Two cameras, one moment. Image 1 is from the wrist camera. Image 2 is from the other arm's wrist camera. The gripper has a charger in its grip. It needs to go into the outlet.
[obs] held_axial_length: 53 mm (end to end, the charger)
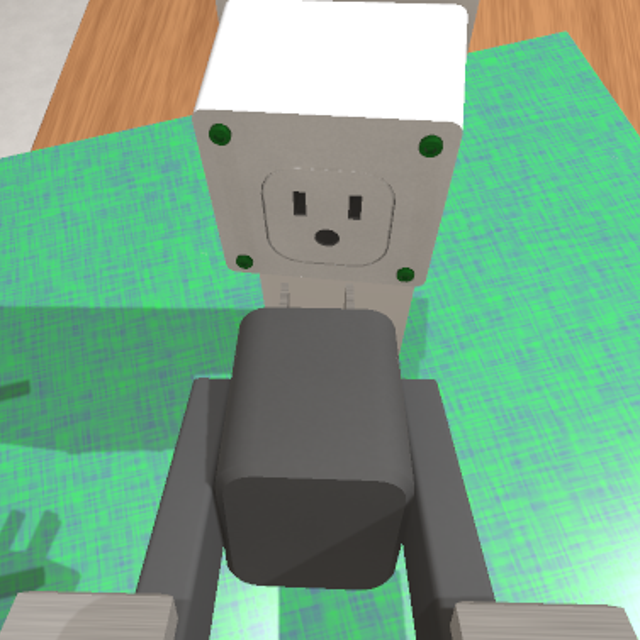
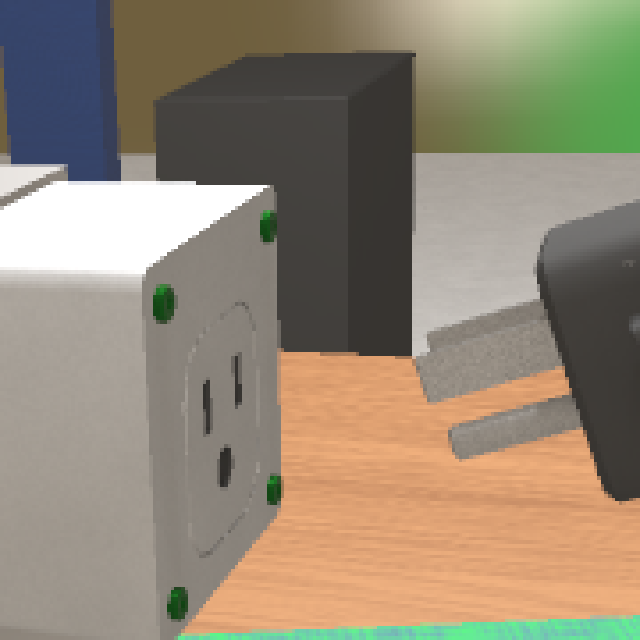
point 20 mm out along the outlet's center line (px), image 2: x=364, y=439
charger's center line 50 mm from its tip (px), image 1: x=312, y=520
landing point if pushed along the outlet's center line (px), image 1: x=332, y=205
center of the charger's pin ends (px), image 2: x=438, y=403
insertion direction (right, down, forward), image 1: [0.15, -0.90, 0.40]
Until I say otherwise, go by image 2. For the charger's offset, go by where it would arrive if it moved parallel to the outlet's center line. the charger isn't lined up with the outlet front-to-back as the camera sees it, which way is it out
forward, toward the camera
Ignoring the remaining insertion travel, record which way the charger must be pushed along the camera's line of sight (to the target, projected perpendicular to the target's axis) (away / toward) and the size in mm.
Away, 0.7 mm
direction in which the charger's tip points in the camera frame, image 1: [0.05, -0.73, 0.68]
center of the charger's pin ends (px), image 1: x=316, y=315
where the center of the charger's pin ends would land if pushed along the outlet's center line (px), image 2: x=225, y=388
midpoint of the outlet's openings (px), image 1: x=327, y=221
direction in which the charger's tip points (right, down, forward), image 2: [-0.87, 0.25, 0.43]
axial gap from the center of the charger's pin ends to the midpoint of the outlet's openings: 29.7 mm
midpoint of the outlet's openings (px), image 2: x=223, y=428
